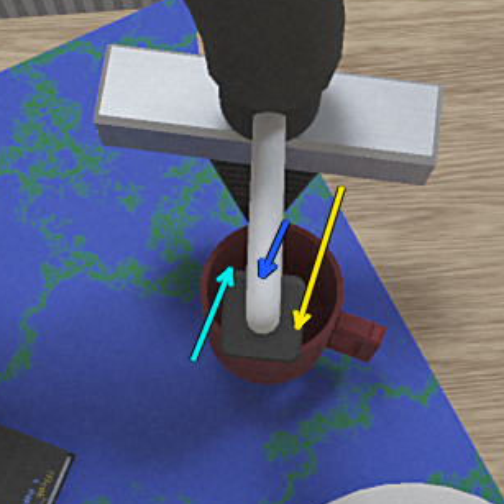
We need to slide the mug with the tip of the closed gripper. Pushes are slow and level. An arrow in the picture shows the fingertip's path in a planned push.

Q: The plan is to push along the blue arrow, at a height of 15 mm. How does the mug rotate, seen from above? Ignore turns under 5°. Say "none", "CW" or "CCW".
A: CCW

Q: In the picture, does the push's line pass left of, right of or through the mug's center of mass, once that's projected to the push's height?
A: Left of it

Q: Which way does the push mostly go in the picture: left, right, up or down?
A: down
